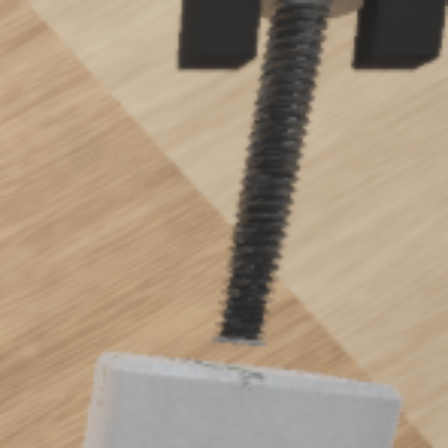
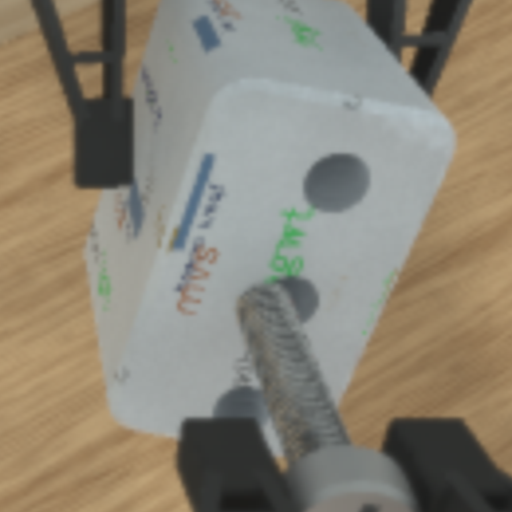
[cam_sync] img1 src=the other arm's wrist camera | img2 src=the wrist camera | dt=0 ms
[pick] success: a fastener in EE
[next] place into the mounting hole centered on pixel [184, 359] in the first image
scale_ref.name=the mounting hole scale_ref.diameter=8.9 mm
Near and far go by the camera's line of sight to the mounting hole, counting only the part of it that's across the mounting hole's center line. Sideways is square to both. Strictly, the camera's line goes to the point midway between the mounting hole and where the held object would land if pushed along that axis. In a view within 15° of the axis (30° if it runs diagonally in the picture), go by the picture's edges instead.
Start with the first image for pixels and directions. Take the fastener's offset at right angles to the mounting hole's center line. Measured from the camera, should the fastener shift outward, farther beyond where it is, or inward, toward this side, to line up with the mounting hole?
Outward

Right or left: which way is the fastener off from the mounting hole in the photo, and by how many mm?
Right, 8 mm

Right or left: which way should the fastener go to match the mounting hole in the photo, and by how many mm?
Left, 8 mm
